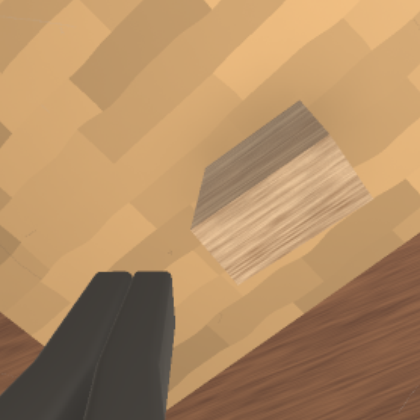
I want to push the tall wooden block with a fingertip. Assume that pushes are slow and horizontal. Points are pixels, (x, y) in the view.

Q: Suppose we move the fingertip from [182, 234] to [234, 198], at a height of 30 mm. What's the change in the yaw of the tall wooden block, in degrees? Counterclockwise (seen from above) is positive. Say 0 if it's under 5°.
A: 0
